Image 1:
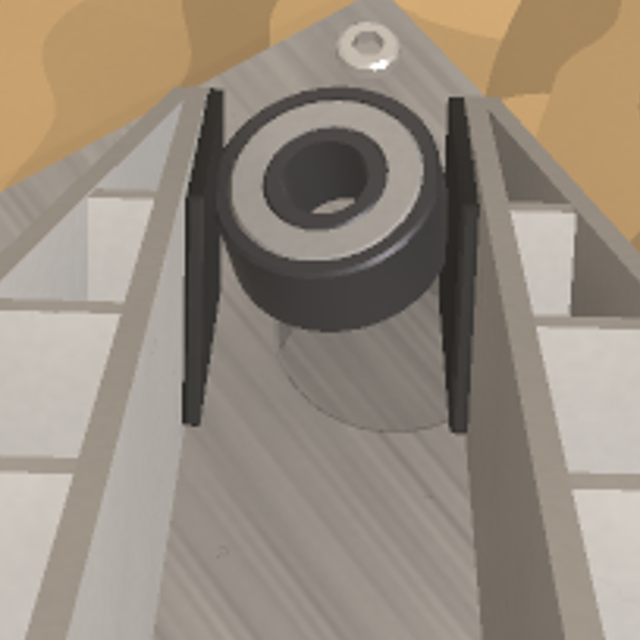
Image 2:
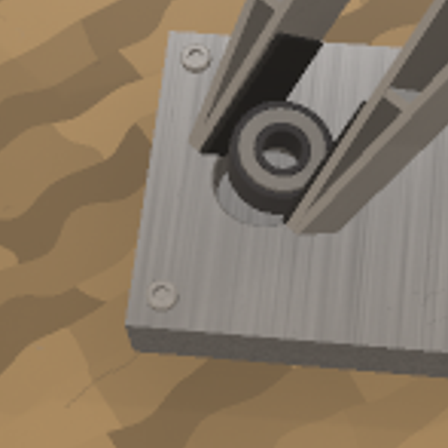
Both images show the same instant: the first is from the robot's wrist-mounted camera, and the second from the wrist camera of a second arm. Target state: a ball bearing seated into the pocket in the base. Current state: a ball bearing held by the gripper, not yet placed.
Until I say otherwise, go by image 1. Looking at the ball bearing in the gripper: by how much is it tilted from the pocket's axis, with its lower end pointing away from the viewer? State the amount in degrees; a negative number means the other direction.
1.1

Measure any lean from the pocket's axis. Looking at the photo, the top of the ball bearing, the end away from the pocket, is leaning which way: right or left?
left

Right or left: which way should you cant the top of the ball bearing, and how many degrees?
Right, 10.3 degrees

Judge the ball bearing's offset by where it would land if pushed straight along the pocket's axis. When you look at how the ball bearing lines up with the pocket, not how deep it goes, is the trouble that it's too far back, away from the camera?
Yes

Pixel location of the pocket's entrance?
[391, 327]

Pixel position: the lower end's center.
[341, 234]

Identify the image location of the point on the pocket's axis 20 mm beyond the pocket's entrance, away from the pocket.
[402, 177]

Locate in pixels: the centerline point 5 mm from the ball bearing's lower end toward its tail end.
[330, 196]

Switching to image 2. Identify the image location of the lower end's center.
[277, 165]

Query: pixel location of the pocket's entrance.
[265, 177]

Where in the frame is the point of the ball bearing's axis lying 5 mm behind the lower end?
[281, 154]

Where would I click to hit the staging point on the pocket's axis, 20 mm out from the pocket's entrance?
[260, 121]

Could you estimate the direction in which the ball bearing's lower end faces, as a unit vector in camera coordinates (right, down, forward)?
[-0.11, 0.30, 0.95]

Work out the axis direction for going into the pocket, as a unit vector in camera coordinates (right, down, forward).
[0.03, 0.41, 0.91]

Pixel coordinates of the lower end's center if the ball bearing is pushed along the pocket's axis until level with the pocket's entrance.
[280, 196]

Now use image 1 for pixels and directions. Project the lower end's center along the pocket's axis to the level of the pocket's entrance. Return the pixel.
[338, 316]

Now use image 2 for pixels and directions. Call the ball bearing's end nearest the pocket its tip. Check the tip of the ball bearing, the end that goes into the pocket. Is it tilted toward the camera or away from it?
Away from it

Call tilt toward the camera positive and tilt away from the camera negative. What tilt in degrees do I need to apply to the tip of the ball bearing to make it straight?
+7.2°
